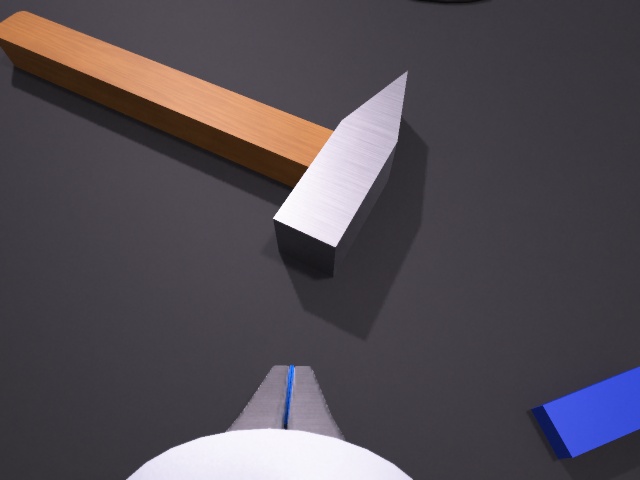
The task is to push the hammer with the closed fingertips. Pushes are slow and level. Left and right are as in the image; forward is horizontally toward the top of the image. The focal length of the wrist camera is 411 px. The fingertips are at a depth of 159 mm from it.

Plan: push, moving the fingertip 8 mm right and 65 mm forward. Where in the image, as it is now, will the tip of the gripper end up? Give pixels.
(313, 230)

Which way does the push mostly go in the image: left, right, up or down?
up

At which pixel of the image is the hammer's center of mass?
(324, 166)

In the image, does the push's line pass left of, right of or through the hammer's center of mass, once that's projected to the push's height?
Through it

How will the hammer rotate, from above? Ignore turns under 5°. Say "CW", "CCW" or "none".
none
